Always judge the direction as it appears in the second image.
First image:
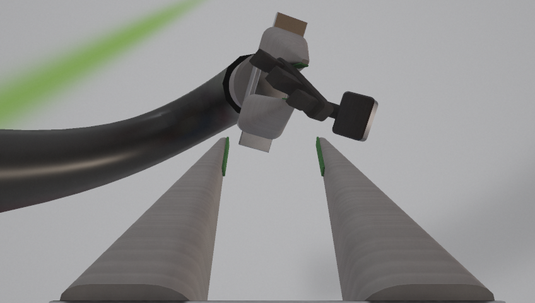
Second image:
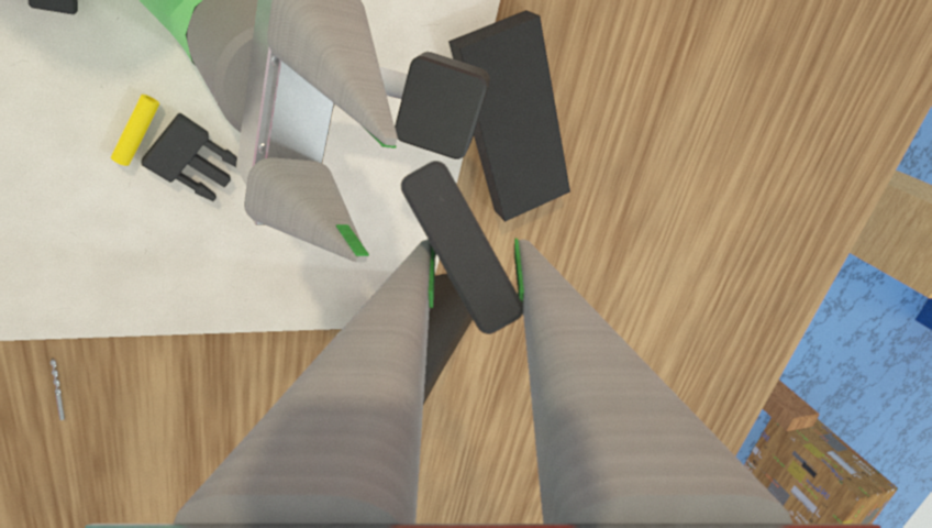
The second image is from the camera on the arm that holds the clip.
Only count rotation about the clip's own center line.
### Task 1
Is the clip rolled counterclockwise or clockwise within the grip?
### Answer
counterclockwise
